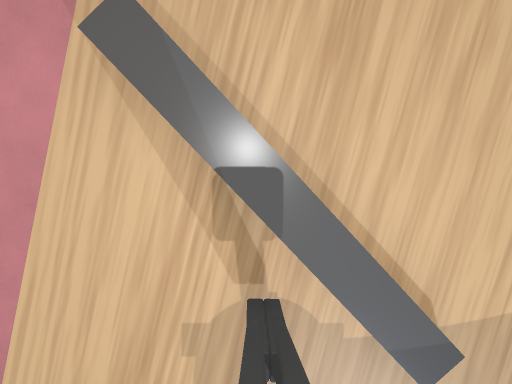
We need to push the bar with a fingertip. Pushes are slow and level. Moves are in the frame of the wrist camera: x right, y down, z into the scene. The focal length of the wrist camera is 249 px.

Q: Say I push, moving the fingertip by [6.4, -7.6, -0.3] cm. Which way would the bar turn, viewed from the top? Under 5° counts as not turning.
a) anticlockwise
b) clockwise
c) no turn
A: a

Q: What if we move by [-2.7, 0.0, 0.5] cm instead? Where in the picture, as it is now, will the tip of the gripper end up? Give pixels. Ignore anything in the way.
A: [217, 305]

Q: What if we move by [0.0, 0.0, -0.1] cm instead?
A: [263, 309]
